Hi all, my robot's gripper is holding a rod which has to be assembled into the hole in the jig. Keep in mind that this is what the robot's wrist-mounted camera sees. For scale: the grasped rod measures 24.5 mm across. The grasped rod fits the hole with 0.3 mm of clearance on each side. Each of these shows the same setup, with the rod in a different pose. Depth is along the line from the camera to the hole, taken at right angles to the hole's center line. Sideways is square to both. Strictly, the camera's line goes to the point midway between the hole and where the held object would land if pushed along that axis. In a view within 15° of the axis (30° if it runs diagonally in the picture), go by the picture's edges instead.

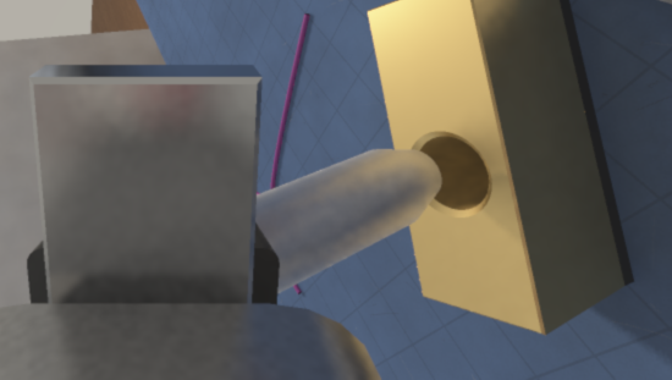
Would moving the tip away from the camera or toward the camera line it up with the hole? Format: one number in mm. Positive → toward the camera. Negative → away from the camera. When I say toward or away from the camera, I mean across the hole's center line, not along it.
0
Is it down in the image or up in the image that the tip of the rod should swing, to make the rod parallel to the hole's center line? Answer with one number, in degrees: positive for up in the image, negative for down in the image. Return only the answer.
-6
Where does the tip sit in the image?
(418, 173)
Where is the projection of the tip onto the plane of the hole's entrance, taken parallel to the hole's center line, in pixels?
(442, 166)

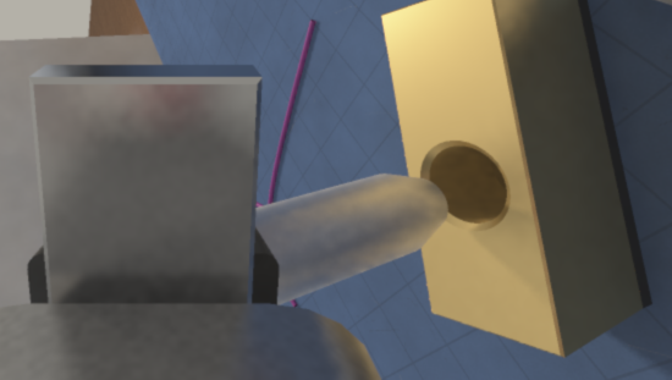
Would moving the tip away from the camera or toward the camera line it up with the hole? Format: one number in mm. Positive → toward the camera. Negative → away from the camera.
+8
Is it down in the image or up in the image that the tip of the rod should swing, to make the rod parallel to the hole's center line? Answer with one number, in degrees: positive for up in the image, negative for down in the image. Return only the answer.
-2
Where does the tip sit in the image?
(424, 202)
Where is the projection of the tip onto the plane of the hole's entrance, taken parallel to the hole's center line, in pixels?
(444, 196)

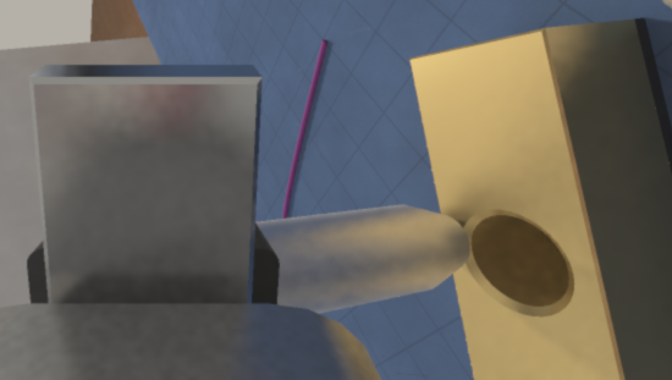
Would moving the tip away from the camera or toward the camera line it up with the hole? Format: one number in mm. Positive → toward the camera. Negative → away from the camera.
+12
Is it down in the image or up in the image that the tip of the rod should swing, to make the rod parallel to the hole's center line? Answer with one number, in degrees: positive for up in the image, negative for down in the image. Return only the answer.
+8
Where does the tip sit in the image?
(445, 240)
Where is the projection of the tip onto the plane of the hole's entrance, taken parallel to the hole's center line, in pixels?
(453, 237)

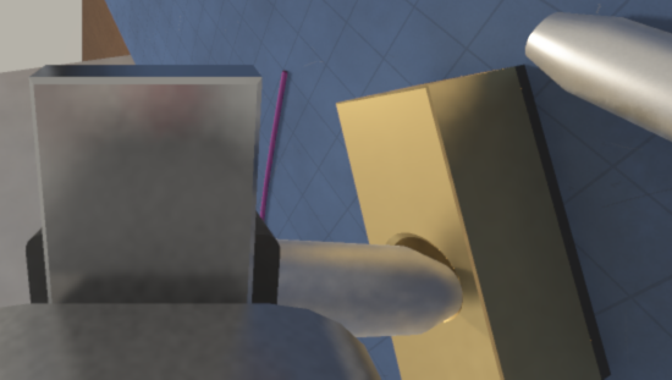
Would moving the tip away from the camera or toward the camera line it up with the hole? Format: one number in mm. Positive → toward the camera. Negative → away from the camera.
-8
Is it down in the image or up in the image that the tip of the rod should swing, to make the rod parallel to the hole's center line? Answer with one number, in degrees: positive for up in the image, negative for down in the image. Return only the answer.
+17
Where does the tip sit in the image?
(438, 288)
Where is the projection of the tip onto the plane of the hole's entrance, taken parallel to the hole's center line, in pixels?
(447, 284)

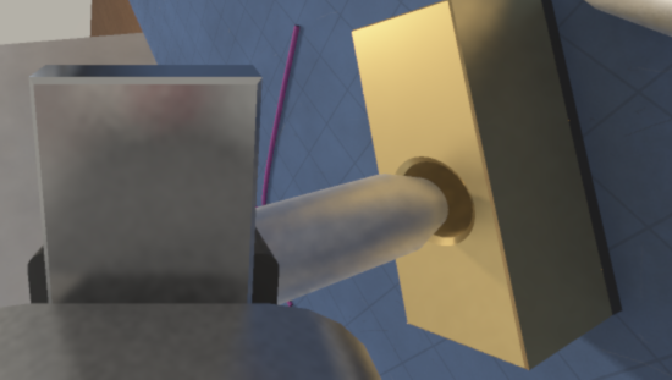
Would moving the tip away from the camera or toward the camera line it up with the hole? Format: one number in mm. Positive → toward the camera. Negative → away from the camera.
0
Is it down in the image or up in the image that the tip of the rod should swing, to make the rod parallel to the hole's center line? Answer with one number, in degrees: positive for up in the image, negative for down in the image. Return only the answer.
0
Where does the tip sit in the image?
(424, 202)
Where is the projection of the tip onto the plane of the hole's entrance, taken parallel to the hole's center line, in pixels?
(430, 200)

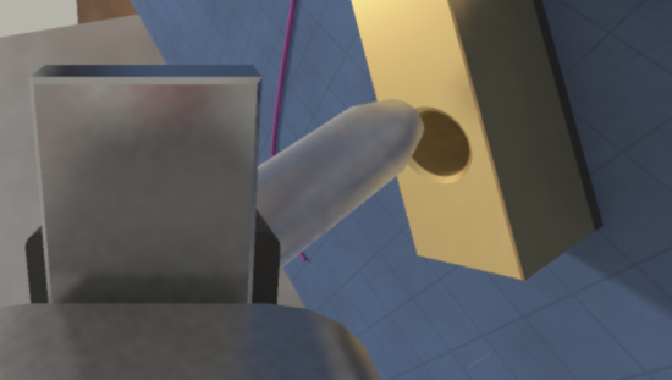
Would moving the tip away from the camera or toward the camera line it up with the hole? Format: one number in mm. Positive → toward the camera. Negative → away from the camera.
-13
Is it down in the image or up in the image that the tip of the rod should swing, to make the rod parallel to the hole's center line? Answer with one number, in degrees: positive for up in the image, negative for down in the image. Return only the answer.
-11
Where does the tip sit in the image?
(400, 121)
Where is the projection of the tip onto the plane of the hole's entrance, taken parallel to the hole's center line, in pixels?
(445, 104)

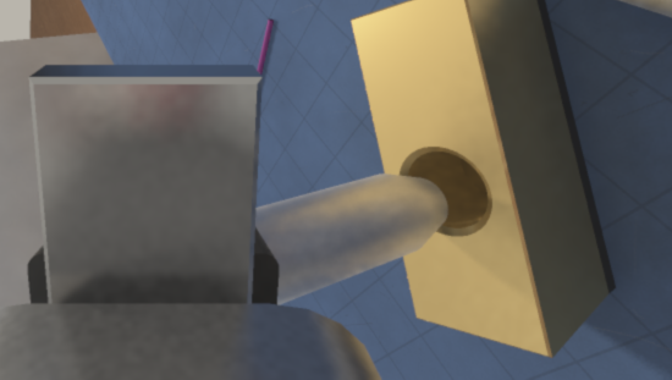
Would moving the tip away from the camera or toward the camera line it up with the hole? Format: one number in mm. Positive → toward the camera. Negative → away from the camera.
+6
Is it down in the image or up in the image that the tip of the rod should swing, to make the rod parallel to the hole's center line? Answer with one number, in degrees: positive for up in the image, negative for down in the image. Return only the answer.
+5
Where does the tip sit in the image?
(424, 202)
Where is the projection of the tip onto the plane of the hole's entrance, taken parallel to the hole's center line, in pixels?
(428, 200)
